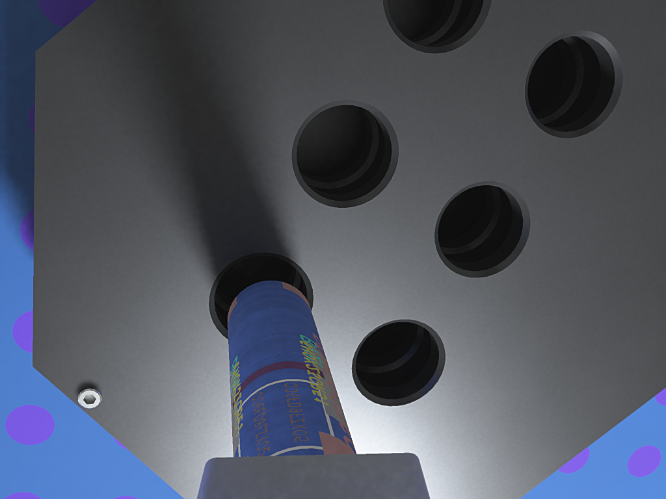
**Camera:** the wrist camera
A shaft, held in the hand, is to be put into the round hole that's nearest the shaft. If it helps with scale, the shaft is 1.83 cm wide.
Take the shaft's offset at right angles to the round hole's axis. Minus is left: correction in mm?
-1 mm

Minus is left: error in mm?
1 mm

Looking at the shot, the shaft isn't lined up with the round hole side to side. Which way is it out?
Right

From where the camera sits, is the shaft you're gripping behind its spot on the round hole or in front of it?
Behind

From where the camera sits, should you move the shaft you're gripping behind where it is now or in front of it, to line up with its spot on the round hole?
In front

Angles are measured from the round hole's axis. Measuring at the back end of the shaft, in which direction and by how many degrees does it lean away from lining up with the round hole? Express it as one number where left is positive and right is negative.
+2°

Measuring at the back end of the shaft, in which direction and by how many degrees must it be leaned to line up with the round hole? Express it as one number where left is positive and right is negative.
-2°

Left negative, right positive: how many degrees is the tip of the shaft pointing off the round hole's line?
2°

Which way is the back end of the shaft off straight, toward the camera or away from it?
Toward the camera, by 2°.
